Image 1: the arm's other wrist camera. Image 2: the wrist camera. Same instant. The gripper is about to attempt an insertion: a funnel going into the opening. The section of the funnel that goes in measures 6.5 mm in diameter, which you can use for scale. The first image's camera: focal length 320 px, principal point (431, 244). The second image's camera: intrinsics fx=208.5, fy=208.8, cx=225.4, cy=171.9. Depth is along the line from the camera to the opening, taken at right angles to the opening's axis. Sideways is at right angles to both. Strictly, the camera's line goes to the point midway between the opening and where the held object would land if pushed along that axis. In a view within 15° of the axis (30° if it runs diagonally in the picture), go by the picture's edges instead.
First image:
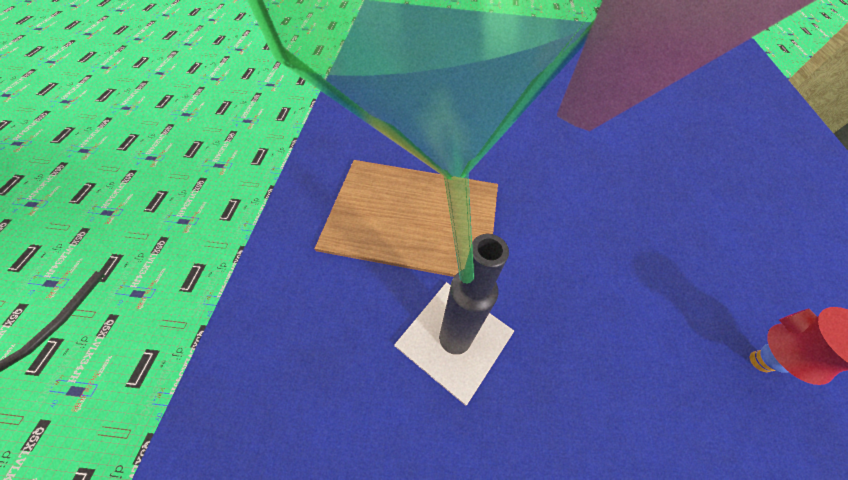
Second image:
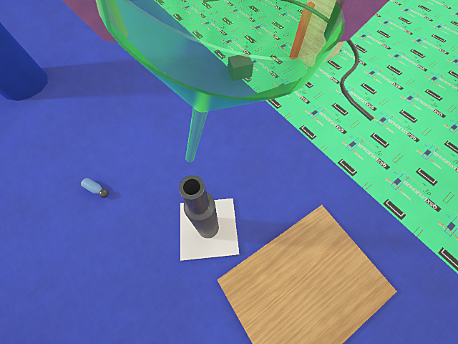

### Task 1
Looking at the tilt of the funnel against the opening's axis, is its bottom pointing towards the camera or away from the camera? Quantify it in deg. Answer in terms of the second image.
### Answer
6° away
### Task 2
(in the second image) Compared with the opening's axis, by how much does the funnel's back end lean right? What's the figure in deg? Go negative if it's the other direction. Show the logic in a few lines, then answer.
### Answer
Bottom at (189, 158)
50 mm back along its center line: (202, 100)
If it were straight, that would be at (170, 96)
The difference has a component of 29.6 px right
At about 2.5 px/mm, that's 29.6 / 2.5 = 11.8 mm
Its back end leans asin(11.8 / 50) = 14° that way, so its bottom points left
Answer: +14
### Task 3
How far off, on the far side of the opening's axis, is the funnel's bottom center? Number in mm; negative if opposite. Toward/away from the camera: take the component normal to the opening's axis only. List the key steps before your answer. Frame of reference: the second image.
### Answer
The second image: bottom at (189, 158), opening at (191, 186)
The first image: bottom at (466, 277), opening at (490, 249)
Let g be the gap along the axis, d the offset away from the second image's camera, and s the offset to the right in the second image
s ≈ 4.6 mm
In the second image it looks 16.4 mm out along the axis: 0.39 g + 0.92 d - 0.04 s = 16.4
In the first image it looks -12.6 mm out along the axis: 0.55 g - 0.84 d - 0.02 s = -12.6
Solving: g = 2.9 mm, d = 16.8 mm
Answer: +16.8
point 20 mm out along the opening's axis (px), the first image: (501, 219)
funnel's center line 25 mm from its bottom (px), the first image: (461, 229)
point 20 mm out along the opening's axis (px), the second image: (185, 172)
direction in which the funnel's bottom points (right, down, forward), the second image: [-0.25, 0.41, 0.87]
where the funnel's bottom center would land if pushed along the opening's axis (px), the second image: (190, 160)
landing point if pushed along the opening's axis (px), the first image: (465, 280)
